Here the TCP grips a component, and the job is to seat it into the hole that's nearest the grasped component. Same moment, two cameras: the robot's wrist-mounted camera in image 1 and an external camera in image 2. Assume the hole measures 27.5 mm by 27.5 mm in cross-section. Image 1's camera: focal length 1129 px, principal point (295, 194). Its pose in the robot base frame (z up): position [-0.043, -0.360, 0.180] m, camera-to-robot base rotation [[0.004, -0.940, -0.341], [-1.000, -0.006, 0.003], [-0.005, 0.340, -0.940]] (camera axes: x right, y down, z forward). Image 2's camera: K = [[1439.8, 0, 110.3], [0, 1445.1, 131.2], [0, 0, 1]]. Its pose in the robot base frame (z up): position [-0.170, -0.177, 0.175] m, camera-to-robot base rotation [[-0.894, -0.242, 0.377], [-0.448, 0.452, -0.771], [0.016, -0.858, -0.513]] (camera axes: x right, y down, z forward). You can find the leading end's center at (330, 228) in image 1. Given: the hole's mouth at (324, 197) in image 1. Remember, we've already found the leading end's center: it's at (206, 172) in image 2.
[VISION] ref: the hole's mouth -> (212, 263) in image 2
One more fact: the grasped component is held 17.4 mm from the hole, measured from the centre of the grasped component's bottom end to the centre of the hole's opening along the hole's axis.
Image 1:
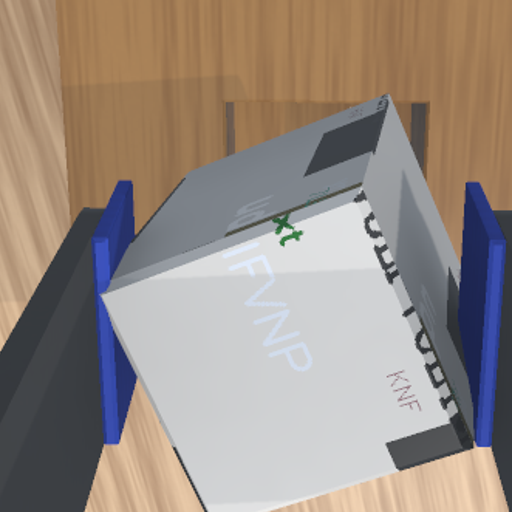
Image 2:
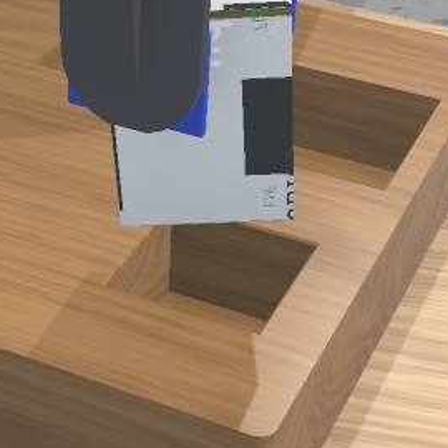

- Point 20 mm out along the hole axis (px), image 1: (328, 253)
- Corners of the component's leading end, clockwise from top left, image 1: (198, 173), (385, 100), (462, 284), (279, 347)
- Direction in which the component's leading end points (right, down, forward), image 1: [0.14, -0.29, 0.95]
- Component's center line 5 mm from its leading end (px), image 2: (205, 148)
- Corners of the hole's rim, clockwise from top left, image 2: (172, 202), (316, 244), (258, 332), (104, 283)
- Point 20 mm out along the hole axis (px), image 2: (218, 163)
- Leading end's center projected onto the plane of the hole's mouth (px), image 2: (201, 259)
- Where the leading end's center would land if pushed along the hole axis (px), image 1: (327, 183)

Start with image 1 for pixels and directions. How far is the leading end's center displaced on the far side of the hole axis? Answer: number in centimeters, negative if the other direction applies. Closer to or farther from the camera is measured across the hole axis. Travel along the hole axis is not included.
-0.2

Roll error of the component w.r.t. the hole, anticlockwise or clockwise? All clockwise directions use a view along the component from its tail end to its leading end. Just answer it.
Anticlockwise

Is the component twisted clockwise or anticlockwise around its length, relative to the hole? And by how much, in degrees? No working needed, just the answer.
24° anticlockwise

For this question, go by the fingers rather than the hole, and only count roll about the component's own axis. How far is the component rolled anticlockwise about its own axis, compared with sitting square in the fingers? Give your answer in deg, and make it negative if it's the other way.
24

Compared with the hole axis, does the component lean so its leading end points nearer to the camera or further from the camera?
Further

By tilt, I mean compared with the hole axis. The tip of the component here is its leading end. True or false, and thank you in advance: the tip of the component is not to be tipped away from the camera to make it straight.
True

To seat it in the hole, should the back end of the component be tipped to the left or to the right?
right

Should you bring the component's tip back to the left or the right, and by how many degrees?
The left, 8°

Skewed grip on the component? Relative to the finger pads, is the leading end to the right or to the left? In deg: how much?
8° right

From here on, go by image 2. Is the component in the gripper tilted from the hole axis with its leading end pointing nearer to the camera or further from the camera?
Further

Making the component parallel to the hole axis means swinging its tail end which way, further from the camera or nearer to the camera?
Further
